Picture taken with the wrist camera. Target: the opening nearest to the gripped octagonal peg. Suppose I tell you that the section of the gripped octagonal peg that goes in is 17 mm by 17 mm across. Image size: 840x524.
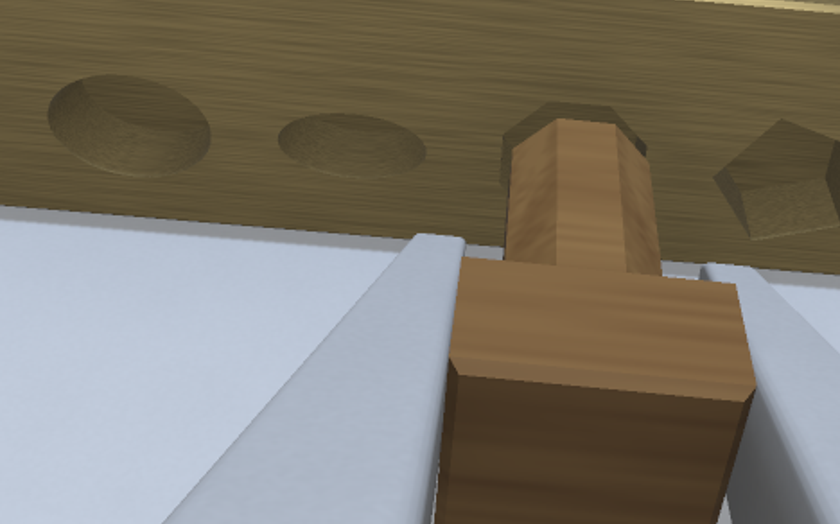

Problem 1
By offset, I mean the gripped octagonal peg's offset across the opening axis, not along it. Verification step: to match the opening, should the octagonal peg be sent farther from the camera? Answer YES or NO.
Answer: YES

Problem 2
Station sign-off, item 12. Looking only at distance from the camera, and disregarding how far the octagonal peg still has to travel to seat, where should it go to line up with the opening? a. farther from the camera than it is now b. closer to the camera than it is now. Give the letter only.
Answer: a

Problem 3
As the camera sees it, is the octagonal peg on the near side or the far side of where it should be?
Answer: the near side

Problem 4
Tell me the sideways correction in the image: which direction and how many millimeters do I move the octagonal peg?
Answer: Left, 0.7 mm

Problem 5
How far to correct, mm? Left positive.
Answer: 0.7 mm

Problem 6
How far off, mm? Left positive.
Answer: -0.7 mm
